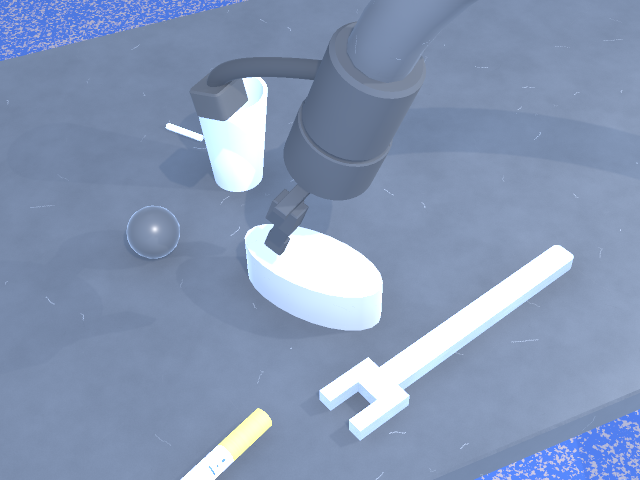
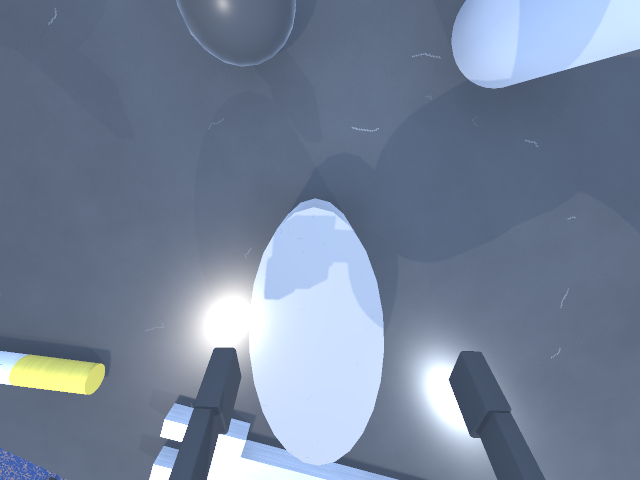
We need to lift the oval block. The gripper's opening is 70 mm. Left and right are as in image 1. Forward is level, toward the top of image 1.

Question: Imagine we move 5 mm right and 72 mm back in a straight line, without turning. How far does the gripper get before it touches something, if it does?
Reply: All the way
